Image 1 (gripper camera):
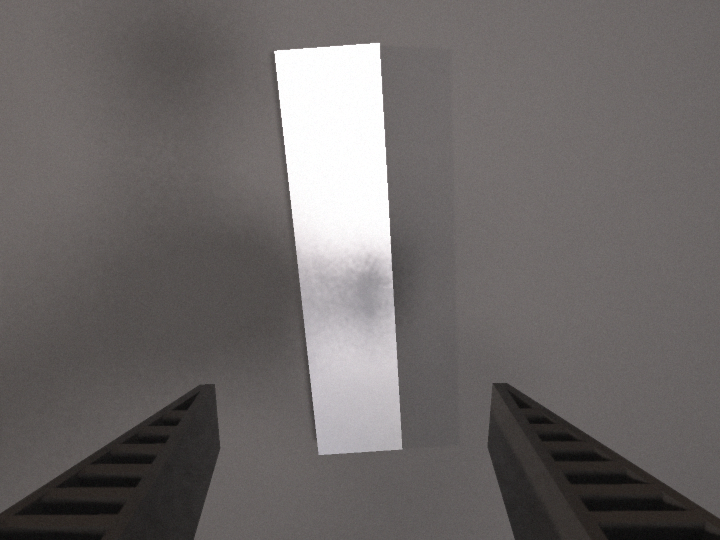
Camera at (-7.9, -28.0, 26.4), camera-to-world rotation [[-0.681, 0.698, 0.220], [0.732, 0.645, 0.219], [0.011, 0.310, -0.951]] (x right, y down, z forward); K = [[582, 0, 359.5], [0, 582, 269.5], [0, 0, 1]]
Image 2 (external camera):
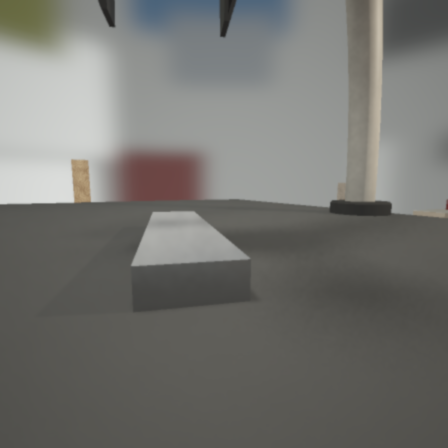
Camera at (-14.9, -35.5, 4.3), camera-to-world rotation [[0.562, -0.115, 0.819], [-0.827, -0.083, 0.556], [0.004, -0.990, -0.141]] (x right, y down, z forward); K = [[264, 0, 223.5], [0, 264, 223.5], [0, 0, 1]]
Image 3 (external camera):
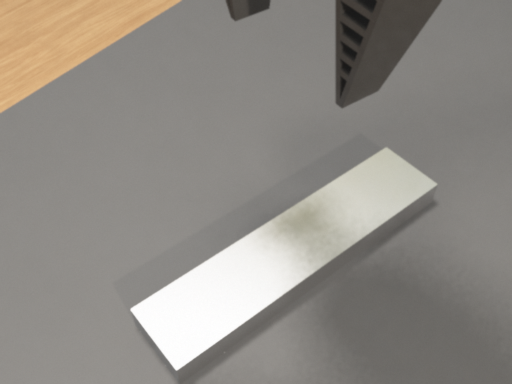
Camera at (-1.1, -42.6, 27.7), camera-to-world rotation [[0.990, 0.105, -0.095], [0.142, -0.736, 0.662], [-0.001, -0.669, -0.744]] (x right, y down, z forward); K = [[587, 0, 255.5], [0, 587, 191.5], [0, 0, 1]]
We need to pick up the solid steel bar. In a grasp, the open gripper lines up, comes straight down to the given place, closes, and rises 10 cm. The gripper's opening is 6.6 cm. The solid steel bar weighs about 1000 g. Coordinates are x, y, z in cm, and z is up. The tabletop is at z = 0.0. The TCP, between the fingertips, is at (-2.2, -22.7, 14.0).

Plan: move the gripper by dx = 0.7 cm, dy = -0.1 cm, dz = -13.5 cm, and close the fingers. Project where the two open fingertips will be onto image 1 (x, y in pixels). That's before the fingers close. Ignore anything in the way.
(269, 265) and (411, 265)

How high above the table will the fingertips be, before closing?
0.6 cm

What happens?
It's held firmly, and lifts cleanly.
